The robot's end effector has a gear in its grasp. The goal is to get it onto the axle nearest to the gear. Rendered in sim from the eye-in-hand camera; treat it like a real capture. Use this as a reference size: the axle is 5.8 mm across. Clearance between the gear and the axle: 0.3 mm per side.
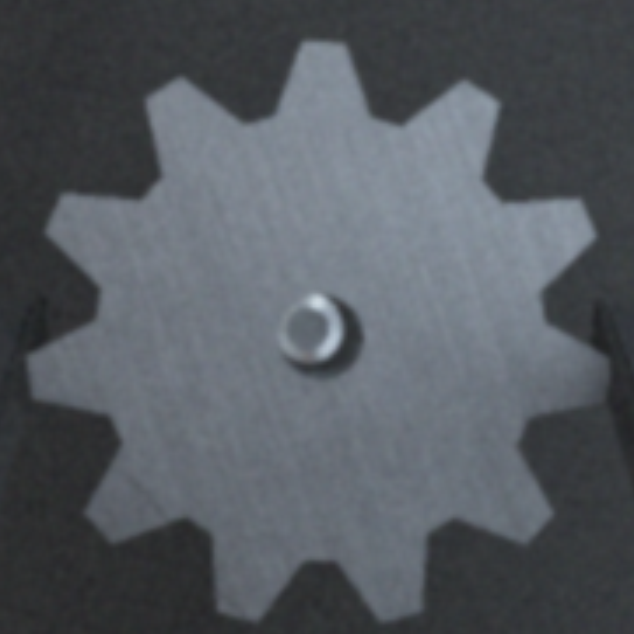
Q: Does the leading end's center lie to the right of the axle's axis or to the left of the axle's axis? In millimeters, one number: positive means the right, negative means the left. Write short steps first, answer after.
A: Leading end at (318, 332), axle at (307, 328)
Gap along the axis ≈ 8.4 mm
Pushed straight on, it lands at (318, 329)
Its miss has a component of 10.7 px to the right
Scale that way ≈ 11.8 px/mm
Offset = 10.7 / 11.8 = 0.9 mm
Answer: 0.9
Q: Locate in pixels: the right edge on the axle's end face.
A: (329, 328)
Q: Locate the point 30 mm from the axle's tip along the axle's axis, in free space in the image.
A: (303, 341)
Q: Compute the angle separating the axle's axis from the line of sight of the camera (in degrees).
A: 2 degrees
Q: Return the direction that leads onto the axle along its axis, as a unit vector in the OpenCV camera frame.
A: [0.00, -0.02, 1.00]
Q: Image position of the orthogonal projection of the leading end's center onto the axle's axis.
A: (306, 331)
